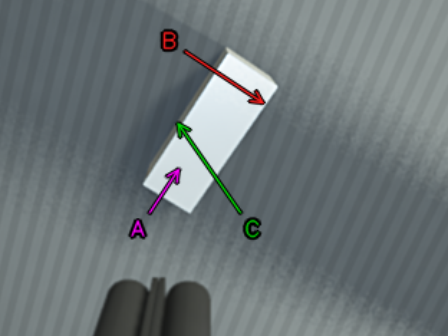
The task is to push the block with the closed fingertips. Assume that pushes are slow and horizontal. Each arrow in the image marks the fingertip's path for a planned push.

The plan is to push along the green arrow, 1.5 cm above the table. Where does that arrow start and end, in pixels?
From [240, 212] to [178, 123]

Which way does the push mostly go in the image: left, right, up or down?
up

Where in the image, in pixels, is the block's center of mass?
[208, 128]

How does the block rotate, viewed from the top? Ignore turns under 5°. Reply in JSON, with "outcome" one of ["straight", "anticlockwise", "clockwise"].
{"outcome": "clockwise"}
